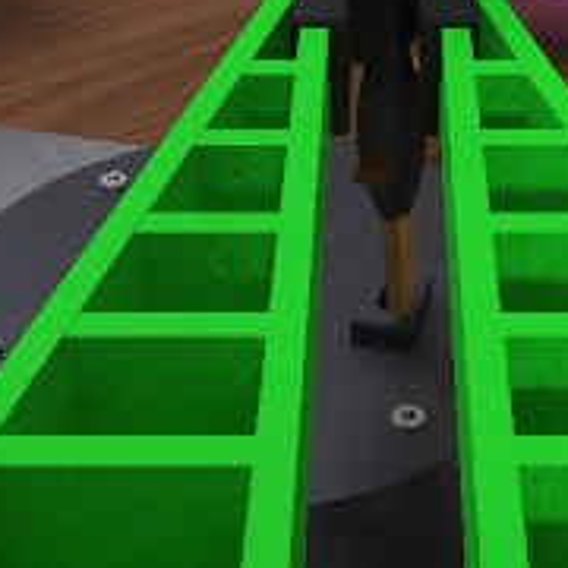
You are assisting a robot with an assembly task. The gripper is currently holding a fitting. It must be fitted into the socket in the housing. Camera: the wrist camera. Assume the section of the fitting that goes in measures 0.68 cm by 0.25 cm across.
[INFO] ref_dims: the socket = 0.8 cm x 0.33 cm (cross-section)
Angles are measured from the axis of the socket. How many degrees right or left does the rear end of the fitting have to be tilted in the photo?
3° right.
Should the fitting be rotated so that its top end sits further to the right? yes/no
yes
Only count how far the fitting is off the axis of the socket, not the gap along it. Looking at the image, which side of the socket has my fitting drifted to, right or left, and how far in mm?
Right, 1.2 mm
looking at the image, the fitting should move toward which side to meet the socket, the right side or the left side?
the left side
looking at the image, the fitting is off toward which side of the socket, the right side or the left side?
the right side
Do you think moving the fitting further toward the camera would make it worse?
Yes
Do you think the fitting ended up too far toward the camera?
Yes
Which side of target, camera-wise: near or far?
Near.
